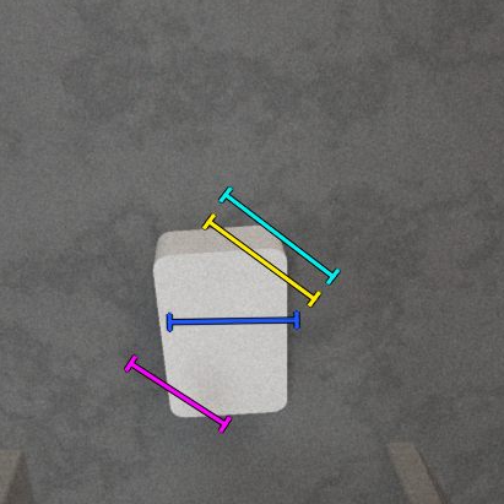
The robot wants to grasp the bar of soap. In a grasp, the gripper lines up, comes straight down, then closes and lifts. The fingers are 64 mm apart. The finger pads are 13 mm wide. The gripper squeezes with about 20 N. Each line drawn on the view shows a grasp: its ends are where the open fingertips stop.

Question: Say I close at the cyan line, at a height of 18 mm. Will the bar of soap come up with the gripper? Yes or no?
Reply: No
